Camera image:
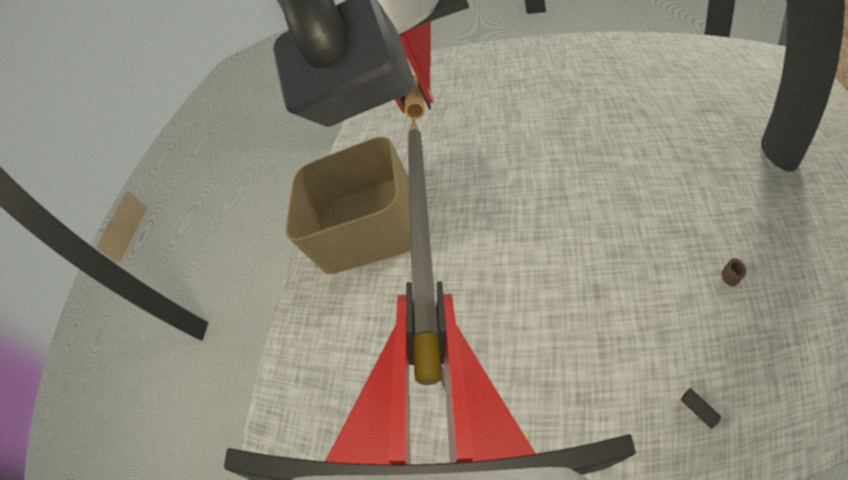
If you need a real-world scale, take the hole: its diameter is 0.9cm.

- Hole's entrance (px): (415, 110)
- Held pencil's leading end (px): (413, 119)
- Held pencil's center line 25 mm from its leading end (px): (414, 141)
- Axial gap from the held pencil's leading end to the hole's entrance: 3.7 mm
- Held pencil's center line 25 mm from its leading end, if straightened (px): (413, 140)
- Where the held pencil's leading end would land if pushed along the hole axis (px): (413, 116)
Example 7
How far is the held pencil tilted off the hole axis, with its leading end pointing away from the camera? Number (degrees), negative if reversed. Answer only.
-1.4
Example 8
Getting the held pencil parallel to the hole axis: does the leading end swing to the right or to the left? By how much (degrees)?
1.1° right
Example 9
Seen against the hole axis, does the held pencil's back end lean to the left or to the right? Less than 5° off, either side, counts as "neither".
neither
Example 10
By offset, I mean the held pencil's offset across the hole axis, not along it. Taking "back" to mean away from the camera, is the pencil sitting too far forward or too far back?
too far back
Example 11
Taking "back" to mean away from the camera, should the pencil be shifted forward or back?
forward
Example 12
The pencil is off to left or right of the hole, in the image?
Left
